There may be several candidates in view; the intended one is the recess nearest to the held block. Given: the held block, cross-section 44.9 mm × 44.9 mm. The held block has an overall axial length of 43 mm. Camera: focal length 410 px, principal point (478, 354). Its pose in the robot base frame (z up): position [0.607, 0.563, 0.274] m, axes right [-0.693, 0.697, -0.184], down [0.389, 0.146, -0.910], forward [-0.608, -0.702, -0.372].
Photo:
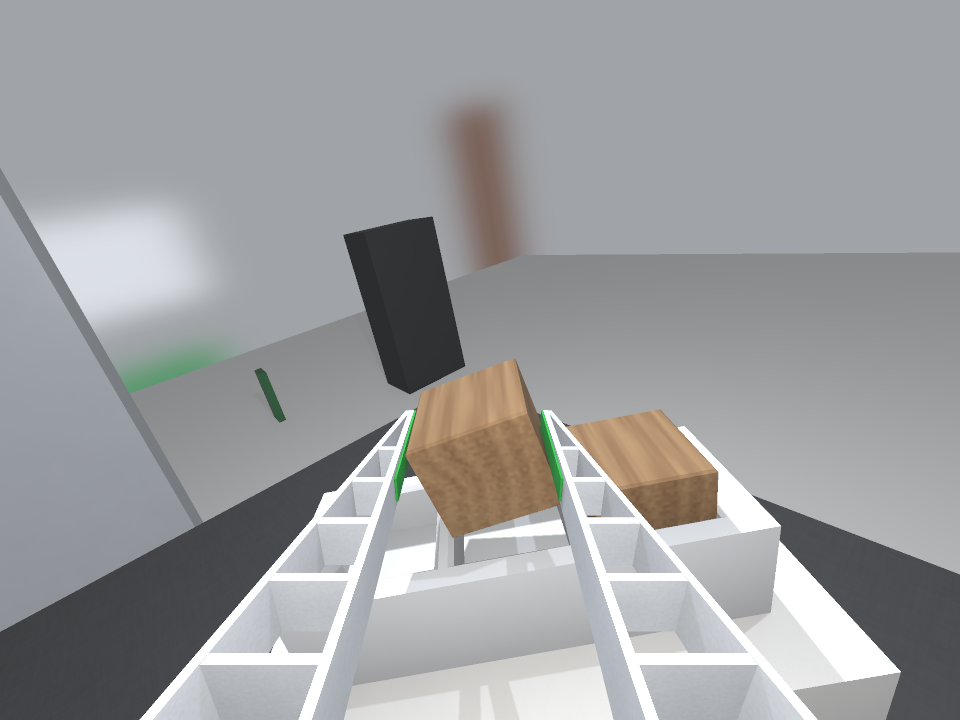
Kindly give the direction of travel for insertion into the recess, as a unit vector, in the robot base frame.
[0.00, 0.00, -1.00]
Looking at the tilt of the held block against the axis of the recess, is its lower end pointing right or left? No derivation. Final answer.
Right
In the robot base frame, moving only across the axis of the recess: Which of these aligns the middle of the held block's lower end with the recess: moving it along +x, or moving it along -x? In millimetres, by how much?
2.9 mm +x
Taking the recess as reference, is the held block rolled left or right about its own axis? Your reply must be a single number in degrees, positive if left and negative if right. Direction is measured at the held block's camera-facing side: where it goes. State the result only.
3
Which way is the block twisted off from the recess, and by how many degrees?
Clockwise, 3°
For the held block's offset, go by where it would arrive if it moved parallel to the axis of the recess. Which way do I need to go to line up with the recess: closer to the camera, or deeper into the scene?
Closer to the camera.
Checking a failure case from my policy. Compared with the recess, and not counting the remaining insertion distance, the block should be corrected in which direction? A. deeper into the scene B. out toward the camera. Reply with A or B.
B
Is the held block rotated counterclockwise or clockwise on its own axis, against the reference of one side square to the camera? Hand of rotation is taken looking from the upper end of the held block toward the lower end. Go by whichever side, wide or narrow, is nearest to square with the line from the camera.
Clockwise
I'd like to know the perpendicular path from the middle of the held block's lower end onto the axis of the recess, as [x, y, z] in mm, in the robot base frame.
[2.9, 1.9, 0.0]
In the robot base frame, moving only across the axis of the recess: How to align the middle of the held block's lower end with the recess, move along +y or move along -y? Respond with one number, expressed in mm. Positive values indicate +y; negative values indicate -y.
1.9
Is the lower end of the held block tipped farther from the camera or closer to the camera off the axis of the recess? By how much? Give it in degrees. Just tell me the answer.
0 degrees
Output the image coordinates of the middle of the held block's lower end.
(504, 482)
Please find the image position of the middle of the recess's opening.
(507, 506)
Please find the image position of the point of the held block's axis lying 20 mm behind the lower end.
(487, 446)
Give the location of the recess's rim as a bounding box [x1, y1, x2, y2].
[452, 462, 575, 561]
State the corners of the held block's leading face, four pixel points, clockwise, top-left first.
(459, 465), (544, 437), (562, 504), (455, 537)
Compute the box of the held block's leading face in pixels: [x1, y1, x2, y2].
[455, 437, 562, 537]
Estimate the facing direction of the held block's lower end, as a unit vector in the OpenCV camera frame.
[0.37, 0.85, 0.37]
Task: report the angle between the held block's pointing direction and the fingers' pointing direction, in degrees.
88
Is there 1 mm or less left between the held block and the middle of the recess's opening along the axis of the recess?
No
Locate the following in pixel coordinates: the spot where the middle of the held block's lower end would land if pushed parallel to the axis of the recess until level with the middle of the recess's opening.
(508, 500)
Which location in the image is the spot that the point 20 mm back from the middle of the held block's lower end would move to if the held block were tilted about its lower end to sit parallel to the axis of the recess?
(496, 443)
